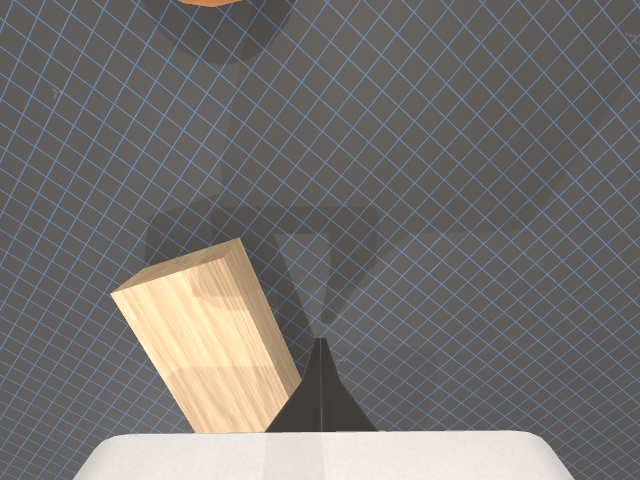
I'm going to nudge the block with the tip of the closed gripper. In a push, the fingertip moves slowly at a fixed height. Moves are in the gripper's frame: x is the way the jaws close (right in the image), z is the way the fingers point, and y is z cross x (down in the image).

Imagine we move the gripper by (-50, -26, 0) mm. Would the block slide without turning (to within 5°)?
No.

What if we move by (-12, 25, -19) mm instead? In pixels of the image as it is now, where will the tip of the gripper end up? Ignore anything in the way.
(294, 414)
